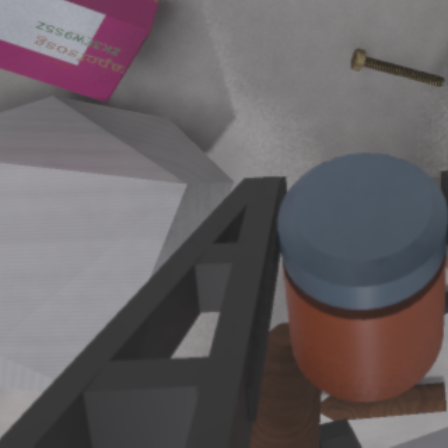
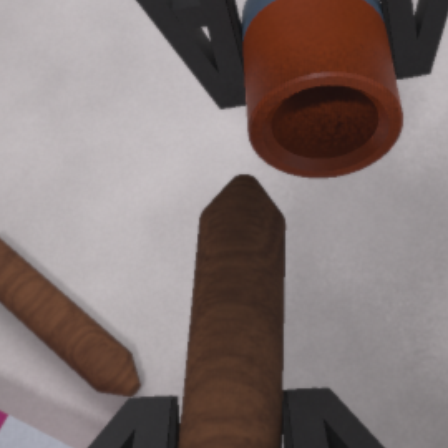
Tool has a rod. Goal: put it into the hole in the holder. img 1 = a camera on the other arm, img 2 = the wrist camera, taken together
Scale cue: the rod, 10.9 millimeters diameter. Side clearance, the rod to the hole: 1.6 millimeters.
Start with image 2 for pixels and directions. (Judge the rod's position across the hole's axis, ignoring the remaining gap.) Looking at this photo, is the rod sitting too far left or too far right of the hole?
It's sitting too far left.
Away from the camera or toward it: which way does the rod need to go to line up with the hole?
toward
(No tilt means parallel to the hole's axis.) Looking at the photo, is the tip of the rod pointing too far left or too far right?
It's pointing too far right.
